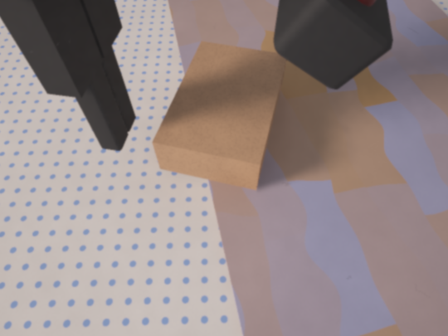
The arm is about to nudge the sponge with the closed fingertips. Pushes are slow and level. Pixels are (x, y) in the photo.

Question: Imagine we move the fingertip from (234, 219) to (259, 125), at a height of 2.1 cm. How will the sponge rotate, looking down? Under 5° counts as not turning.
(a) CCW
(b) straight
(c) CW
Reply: a
